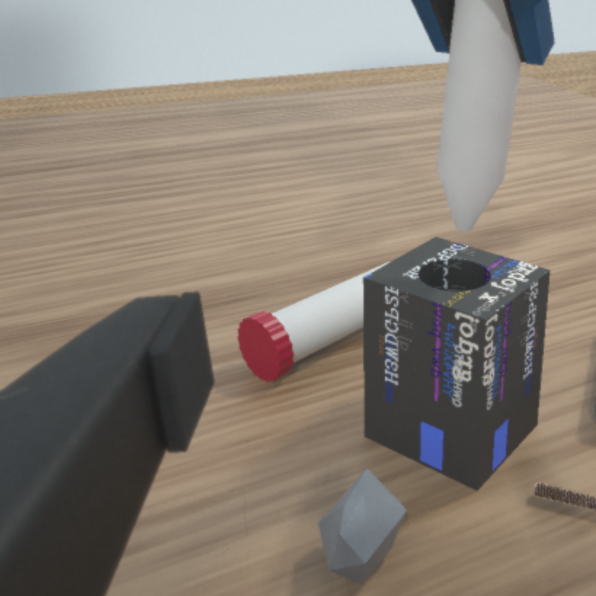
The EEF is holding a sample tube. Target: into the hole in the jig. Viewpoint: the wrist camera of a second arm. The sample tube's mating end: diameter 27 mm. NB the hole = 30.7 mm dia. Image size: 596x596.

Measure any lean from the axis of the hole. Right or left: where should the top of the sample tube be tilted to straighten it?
left
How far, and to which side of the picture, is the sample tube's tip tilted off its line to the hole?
5° to the left
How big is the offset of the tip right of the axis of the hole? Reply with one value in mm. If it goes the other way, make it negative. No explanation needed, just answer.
3
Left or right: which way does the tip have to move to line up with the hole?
left
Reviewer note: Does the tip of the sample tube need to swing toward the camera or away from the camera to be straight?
The tip needs to swing 2° toward the camera.
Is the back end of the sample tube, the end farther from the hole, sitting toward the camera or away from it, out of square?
Toward the camera
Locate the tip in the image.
[463, 227]
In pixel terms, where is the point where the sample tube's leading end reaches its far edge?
[463, 223]
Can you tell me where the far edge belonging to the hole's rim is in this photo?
[455, 259]
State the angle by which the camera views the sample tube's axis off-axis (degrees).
65°
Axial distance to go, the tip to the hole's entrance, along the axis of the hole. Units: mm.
22 mm
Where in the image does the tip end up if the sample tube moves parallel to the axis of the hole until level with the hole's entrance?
[461, 276]
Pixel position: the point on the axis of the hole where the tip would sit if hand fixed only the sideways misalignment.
[456, 225]
